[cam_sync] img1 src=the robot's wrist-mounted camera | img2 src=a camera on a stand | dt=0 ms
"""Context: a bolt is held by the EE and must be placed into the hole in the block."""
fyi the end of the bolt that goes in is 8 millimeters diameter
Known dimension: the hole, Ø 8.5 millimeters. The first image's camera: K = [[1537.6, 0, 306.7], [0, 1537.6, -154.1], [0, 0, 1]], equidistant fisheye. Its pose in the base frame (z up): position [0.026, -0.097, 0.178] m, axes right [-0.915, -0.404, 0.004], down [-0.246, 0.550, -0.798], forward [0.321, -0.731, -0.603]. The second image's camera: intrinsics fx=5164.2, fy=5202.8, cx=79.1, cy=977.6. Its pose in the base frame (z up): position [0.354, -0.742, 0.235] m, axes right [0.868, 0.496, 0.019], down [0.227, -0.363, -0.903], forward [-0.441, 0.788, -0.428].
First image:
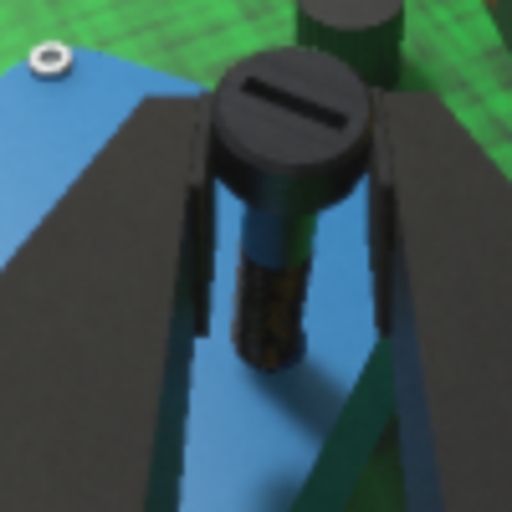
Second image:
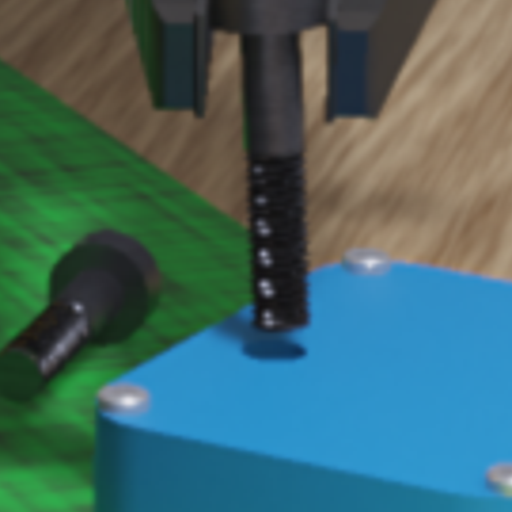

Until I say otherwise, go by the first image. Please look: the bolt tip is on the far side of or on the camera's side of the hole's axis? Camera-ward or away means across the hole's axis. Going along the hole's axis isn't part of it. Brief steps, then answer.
The first image: leading end at [264, 341], hole at [271, 342]
The second image: leading end at [281, 326], hole at [273, 350]
Let g be the gap along the axis, d the offset away from the first image's camera, and s the offset to the right in the first image
s ≈ -0.8 mm
In the first image it looks 0.2 mm out along the axis: 0.57 g + 0.82 d = 0.2
In the second image it looks 3.1 mm out along the axis: 0.95 g - 0.32 d + 0.01 s = 3.1
Solving: g = 2.7 mm, d = -1.6 mm
Answer: camera's side

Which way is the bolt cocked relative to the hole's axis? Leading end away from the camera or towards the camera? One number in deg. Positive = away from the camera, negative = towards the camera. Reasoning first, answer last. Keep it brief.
Leading end at [264, 341]
30 mm back along its center line: [283, 195]
If it were straight, that would be at [259, 172]
The difference has a component of 22.2 px towards the camera
At about 7.6 px/mm, that's 22.2 / 7.6 = 2.9 mm
Its top leans asin(2.9 / 30) = 6° that way, so its leading end points away from the camera
Answer: +6
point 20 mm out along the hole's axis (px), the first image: [269, 237]
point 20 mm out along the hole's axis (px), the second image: [279, 195]
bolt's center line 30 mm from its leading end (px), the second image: [272, 86]
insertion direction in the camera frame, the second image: [-0.02, 0.90, 0.43]
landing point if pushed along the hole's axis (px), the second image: [280, 347]
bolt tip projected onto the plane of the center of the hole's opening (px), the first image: [264, 354]
